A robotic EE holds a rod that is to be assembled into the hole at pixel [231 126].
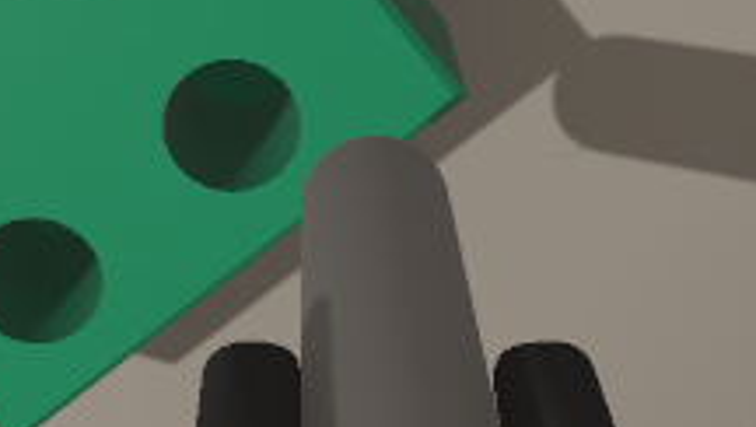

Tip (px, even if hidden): (374,202)
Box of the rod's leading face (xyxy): [314, 144, 435, 258]
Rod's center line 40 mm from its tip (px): (395,397)
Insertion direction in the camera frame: [0.00, -0.30, 0.95]
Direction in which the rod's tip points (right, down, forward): [0.00, -0.31, 0.95]
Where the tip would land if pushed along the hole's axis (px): (367,136)
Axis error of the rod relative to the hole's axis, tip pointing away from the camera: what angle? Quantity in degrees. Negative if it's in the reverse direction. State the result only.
-0.6
